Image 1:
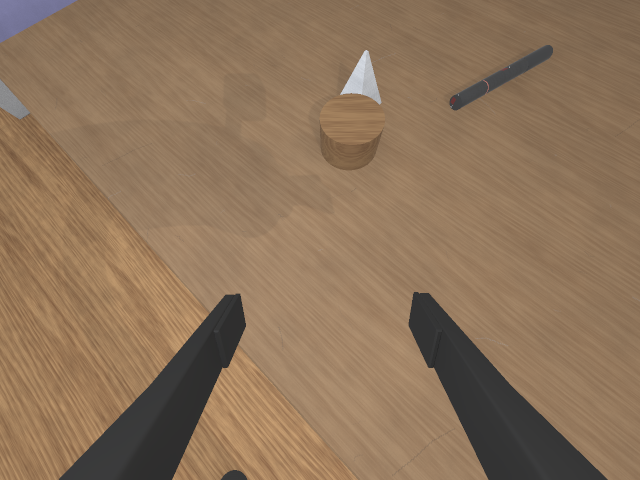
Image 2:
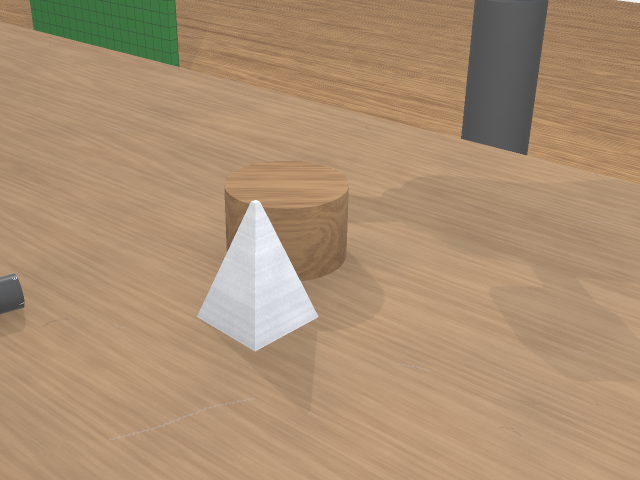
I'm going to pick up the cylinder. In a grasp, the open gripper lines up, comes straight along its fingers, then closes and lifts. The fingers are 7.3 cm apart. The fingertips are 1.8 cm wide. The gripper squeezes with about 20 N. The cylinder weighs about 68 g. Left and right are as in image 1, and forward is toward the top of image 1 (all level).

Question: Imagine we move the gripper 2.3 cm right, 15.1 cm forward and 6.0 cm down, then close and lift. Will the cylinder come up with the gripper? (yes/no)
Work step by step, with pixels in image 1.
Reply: Open fingertips: (310, 132) and (392, 130)
Their height above the table: 4.5 cm
Way in: clear.
Between the pads: nothing. They close 0.1 cm short of it.
Answer: no
